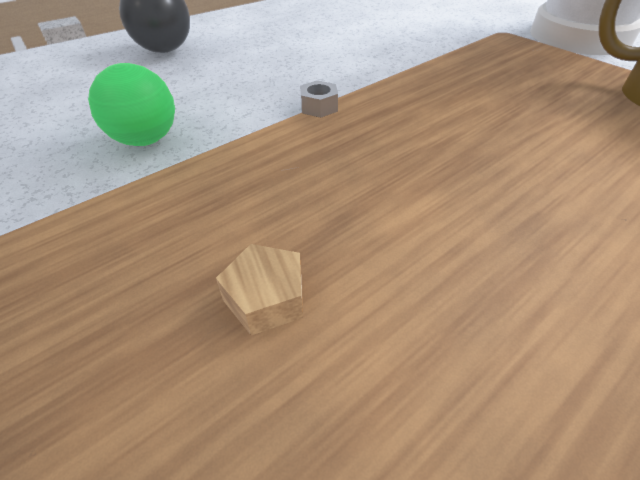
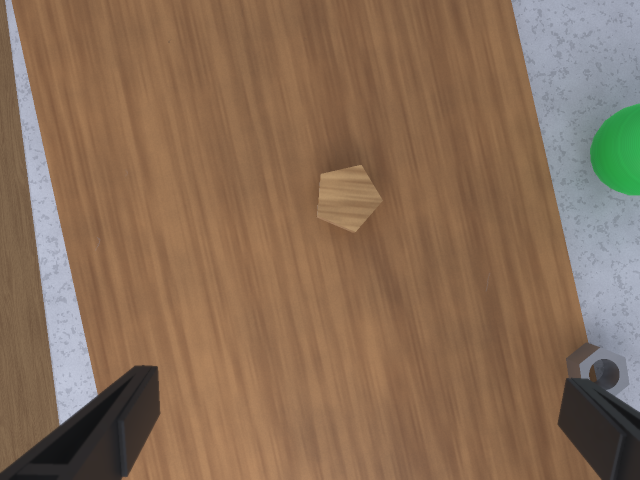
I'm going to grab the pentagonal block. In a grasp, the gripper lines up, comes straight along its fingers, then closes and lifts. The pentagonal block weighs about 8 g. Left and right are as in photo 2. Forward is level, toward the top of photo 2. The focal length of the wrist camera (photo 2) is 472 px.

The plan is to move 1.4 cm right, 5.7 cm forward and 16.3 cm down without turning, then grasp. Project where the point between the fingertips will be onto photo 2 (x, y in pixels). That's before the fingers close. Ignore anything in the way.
(354, 196)

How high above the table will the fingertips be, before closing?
0.8 cm

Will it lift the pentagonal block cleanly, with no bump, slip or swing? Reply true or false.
true

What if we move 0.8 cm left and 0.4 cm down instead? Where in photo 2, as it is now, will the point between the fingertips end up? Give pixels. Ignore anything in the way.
(321, 390)

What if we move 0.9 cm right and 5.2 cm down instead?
(371, 342)

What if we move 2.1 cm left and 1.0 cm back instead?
(255, 447)

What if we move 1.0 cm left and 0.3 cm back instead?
(314, 411)
